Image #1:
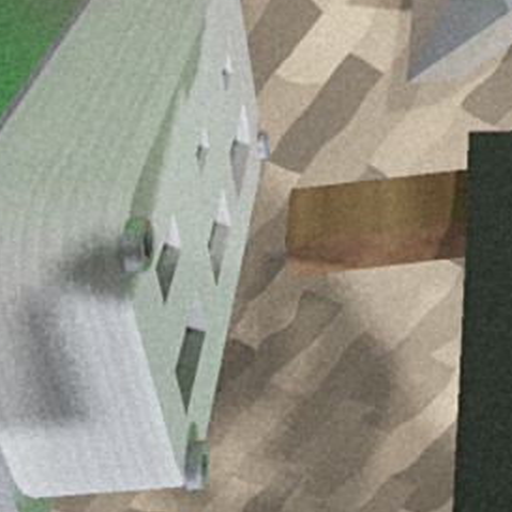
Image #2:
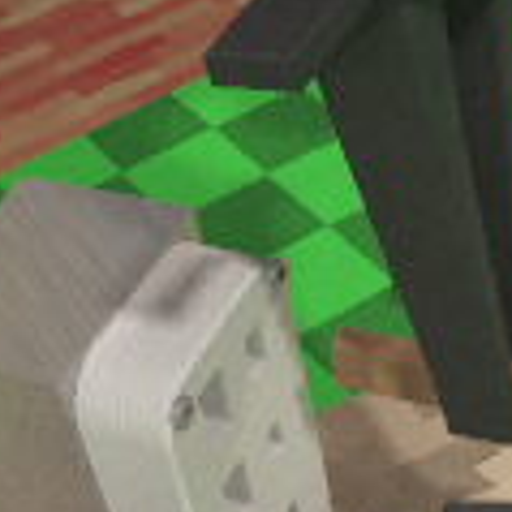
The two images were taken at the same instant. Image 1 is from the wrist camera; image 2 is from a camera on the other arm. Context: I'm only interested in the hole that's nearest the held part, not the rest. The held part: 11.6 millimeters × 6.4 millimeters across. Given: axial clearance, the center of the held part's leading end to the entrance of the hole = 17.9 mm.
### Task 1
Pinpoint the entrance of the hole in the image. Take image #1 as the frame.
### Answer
(169, 258)
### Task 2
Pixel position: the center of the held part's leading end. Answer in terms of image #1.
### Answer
(291, 232)
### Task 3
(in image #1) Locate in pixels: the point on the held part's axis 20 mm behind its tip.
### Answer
(431, 215)
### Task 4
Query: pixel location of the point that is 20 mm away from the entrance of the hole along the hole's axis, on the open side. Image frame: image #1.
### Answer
(309, 249)
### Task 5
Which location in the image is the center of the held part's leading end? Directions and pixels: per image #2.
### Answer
(339, 356)
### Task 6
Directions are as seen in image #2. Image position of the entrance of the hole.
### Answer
(255, 351)
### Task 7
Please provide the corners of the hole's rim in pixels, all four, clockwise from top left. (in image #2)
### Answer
(258, 319), (267, 360), (253, 382), (244, 341)
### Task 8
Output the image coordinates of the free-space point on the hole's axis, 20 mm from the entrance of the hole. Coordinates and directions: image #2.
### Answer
(341, 371)
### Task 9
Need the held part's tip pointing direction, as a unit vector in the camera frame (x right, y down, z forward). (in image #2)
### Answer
[-0.94, -0.20, 0.28]
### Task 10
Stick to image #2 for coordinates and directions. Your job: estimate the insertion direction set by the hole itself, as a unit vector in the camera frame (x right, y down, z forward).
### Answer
[-0.92, -0.22, 0.32]
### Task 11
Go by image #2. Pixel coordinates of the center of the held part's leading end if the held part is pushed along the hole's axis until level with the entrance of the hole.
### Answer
(263, 339)
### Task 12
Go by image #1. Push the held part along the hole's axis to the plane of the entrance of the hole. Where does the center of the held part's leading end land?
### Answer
(164, 240)
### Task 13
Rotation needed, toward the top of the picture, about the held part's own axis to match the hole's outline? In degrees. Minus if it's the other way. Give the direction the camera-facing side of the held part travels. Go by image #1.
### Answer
1.3
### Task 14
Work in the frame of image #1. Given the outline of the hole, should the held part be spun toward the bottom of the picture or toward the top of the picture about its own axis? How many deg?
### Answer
up, 1.3 degrees
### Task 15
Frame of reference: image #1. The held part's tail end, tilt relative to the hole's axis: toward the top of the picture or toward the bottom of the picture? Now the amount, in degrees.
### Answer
up, 2.9 degrees
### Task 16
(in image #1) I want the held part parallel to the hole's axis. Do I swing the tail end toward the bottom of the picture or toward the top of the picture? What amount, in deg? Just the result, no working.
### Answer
down, 2.9 degrees
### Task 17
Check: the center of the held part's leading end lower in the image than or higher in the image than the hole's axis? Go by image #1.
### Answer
higher
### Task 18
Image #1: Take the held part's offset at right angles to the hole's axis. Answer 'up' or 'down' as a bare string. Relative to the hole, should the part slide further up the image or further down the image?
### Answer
down
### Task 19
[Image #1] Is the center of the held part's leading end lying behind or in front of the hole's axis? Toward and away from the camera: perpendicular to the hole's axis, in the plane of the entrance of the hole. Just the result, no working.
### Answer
in front
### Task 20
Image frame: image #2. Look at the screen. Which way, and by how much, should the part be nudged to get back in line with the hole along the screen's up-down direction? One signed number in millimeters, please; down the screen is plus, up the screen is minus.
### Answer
+3 mm
